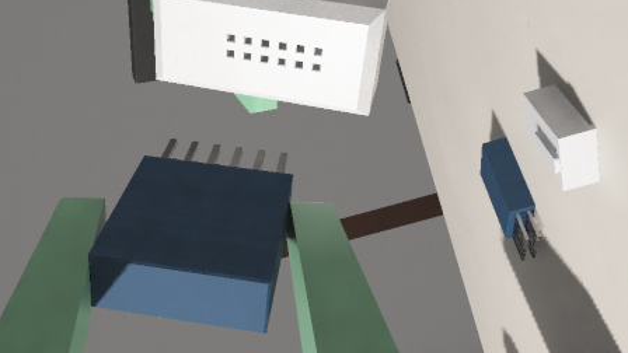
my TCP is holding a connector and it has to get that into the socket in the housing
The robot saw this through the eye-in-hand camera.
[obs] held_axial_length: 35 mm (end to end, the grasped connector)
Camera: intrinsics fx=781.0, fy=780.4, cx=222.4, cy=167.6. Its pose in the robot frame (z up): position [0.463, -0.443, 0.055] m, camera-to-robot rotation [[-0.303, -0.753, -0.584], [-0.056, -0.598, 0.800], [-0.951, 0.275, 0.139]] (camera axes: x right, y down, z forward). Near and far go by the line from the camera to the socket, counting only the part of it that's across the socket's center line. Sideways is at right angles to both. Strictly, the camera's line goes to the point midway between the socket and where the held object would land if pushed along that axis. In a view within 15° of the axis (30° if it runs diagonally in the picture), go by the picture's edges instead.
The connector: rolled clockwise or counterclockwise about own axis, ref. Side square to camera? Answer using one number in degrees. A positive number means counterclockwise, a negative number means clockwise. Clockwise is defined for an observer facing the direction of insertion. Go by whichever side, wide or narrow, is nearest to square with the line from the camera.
15.0
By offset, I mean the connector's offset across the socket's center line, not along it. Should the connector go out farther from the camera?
Yes
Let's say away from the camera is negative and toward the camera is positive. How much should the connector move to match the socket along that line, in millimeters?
-2.0 mm
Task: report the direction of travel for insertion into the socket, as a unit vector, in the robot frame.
[-0.09, 0.94, -0.32]
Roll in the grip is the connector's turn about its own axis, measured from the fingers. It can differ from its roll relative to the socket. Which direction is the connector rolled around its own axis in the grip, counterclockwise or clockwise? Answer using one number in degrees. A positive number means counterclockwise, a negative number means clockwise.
-0.5
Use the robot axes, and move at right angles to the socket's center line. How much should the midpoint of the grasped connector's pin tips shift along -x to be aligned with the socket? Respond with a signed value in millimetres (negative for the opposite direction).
1.0
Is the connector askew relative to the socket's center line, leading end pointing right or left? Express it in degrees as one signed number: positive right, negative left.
-2.7
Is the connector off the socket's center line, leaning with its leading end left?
yes
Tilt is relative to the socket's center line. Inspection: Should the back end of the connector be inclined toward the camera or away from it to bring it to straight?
The back end should be inclined 9.6° away from the camera.
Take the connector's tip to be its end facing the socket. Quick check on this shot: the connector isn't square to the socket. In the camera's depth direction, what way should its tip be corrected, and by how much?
Toward the camera, 9.6°
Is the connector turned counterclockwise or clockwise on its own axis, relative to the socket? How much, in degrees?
counterclockwise, 0.4°
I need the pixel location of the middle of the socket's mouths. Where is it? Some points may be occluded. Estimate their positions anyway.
(273, 52)
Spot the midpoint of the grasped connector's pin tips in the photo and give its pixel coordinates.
(228, 158)
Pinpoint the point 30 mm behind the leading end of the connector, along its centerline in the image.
(186, 271)
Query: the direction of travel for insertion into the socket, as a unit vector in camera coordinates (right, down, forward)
[0.28, -0.58, 0.76]
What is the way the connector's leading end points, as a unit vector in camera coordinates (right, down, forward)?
[0.18, -0.48, 0.86]
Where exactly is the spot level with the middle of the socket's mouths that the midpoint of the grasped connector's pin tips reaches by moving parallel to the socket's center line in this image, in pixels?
(281, 47)
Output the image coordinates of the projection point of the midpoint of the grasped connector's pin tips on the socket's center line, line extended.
(218, 164)
